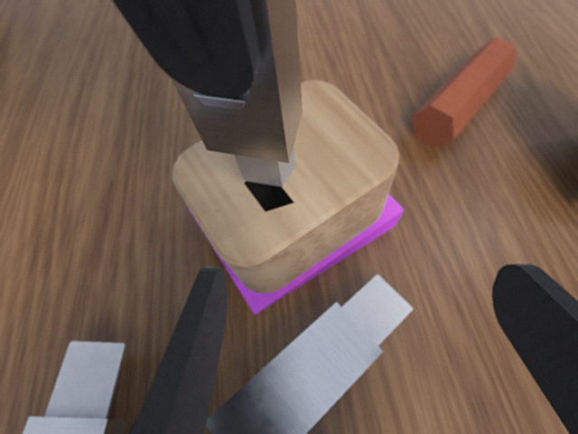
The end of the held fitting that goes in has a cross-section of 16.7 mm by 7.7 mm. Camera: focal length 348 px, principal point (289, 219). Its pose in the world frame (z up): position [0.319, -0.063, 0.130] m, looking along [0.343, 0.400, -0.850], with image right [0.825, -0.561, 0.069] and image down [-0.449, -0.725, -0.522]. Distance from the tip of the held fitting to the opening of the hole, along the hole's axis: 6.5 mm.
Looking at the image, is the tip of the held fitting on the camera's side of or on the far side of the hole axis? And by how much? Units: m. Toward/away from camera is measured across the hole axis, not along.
far side, 0.002 m
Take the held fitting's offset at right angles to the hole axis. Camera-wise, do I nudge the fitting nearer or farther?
nearer
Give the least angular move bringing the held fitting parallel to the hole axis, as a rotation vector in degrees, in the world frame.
[-2, 0, 0]
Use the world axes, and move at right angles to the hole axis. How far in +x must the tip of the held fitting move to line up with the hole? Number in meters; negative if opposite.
-0.002
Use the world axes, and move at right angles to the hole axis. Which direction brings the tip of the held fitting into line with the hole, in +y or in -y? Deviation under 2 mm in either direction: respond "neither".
neither
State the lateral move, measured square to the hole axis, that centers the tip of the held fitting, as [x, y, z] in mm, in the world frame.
[-1.9, -0.9, -0.4]
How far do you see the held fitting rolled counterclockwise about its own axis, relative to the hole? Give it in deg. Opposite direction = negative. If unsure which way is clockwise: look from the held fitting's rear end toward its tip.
43
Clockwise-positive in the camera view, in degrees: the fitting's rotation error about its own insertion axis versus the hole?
-43°
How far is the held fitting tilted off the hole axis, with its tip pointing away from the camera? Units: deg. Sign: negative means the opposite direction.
2
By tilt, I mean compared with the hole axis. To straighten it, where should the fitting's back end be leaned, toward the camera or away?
It should be leaned away from the camera.
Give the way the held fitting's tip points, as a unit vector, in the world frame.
[0.20, 0.04, -0.98]
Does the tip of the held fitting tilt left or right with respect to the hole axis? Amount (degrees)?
left, 1°
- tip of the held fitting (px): (266, 173)
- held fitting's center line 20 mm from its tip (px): (255, 132)
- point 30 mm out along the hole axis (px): (246, 127)
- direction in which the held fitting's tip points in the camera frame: [0.07, 0.39, 0.92]
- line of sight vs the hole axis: 31°
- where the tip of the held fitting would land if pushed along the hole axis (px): (269, 184)
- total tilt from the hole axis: 2°
